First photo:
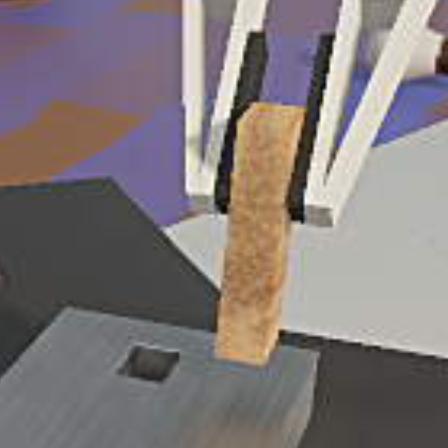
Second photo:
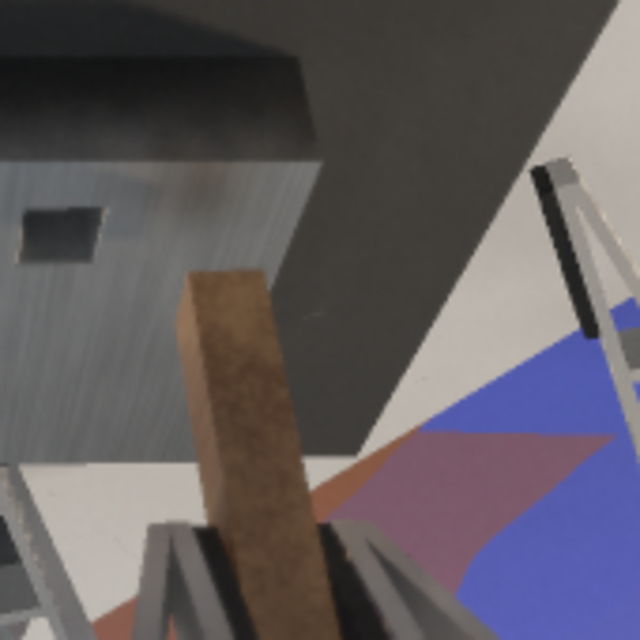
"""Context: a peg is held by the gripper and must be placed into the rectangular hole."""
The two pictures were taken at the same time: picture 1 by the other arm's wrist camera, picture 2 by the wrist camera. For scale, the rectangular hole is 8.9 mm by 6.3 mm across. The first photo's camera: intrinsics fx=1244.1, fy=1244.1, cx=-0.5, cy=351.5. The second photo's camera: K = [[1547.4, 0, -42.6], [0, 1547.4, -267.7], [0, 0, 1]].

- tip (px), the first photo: [246, 345]
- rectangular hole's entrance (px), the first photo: [149, 362]
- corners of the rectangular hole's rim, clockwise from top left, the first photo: [136, 343], [183, 352], [162, 382], [114, 373]
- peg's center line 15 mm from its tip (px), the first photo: [259, 231]
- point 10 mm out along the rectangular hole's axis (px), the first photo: [152, 291]
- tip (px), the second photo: [218, 296]
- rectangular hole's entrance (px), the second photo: [60, 236]
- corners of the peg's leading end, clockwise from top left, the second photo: [187, 271], [263, 268], [247, 320], [175, 323]
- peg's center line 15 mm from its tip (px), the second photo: [253, 491]
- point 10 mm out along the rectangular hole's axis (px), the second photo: [71, 357]
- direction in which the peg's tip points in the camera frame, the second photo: [-0.05, -0.69, 0.72]
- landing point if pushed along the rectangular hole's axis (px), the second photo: [209, 238]
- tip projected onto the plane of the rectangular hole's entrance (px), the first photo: [243, 381]
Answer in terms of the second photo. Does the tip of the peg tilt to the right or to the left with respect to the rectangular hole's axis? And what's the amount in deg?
left, 1°
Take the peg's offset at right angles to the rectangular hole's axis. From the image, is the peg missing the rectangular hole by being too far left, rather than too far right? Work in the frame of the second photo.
No
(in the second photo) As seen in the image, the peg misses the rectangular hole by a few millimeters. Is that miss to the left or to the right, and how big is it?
To the right, 12.1 mm
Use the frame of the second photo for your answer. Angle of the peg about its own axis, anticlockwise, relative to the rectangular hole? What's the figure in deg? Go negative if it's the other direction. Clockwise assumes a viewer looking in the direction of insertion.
2
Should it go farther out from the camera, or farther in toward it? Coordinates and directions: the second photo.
Farther in toward the camera, 2.7 mm.
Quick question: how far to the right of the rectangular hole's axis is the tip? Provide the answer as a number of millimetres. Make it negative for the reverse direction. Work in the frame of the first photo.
11.9
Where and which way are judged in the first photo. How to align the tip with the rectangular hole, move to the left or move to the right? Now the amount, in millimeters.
left, 11.9 mm
